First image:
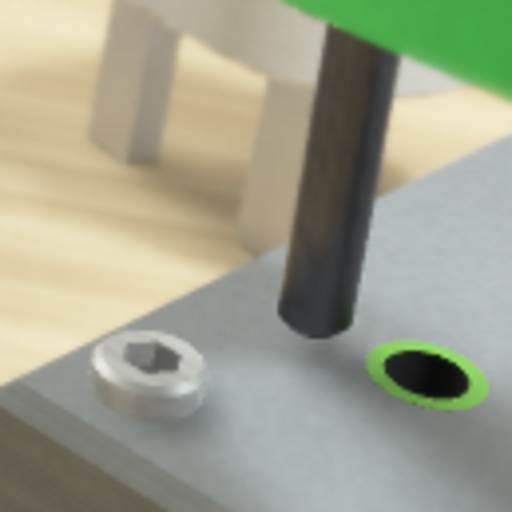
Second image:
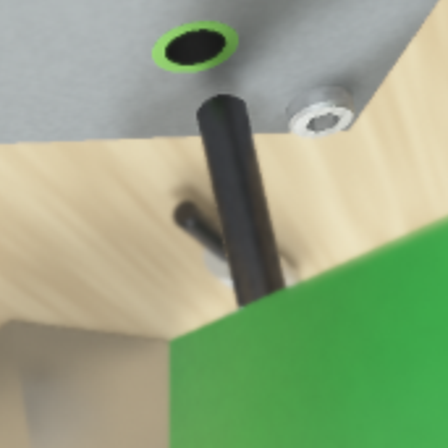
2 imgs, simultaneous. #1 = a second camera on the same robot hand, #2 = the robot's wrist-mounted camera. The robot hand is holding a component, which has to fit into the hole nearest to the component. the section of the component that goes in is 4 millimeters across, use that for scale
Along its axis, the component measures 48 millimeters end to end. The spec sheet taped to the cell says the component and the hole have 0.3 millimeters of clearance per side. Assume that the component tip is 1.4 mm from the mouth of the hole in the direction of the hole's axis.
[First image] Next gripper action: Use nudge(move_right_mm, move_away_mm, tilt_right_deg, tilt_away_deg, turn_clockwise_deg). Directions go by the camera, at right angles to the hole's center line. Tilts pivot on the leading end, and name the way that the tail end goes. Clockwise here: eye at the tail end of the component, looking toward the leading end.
nudge(6.3, 0.4, 2, 0, 0)
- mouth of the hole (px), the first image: (426, 375)
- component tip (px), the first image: (313, 325)
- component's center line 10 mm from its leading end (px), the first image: (344, 150)
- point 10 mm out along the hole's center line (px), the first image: (468, 203)
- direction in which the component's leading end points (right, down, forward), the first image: [-0.16, 0.96, 0.25]
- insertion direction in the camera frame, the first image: [-0.19, 0.95, 0.26]
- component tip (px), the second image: (219, 103)
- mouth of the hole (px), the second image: (195, 47)
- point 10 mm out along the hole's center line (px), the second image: (221, 169)
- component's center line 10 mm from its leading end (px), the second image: (245, 221)
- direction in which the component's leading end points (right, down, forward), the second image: [-0.20, -0.96, 0.22]
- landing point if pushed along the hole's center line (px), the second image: (216, 87)
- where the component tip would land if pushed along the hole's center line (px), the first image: (308, 348)
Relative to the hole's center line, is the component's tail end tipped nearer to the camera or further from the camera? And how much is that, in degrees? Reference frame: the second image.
2° further
